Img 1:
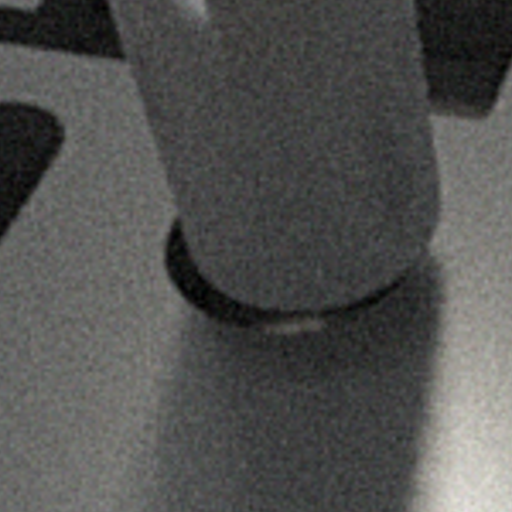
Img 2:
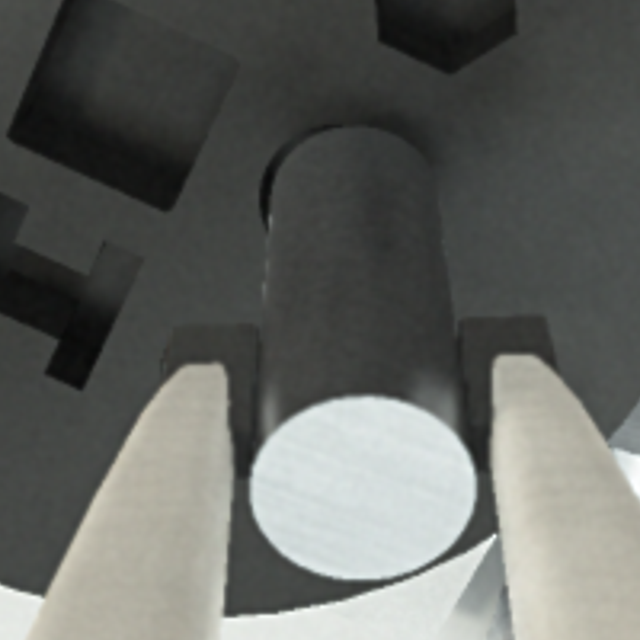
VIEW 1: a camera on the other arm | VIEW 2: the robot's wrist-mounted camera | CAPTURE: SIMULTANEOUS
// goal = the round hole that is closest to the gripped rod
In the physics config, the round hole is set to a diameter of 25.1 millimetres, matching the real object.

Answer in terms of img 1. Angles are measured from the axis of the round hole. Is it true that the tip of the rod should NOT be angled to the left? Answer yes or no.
no

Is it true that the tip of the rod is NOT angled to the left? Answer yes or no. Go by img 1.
yes

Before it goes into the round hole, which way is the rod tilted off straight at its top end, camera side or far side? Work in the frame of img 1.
Camera side

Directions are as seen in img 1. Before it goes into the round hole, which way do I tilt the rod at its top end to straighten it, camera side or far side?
Far side

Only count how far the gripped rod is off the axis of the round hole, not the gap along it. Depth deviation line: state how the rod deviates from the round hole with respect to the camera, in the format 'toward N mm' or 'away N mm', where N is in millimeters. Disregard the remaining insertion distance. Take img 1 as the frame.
toward 2 mm

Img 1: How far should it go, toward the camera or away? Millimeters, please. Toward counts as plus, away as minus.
-2 mm
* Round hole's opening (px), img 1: (290, 242)
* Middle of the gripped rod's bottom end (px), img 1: (312, 211)
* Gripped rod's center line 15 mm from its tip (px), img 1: (285, 92)
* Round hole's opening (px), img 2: (341, 202)
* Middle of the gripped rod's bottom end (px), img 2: (354, 201)
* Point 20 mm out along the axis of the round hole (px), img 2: (329, 257)
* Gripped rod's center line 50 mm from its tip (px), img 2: (360, 398)
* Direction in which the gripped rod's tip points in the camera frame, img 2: [-0.01, -0.41, 0.91]
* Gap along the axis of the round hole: 6 mm
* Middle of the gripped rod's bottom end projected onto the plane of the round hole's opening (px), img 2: (357, 187)
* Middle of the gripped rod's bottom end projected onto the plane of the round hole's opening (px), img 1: (317, 255)

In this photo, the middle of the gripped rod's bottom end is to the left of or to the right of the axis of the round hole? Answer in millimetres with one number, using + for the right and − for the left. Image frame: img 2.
2

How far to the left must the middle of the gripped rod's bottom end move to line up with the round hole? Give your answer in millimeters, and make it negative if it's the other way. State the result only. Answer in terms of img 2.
2
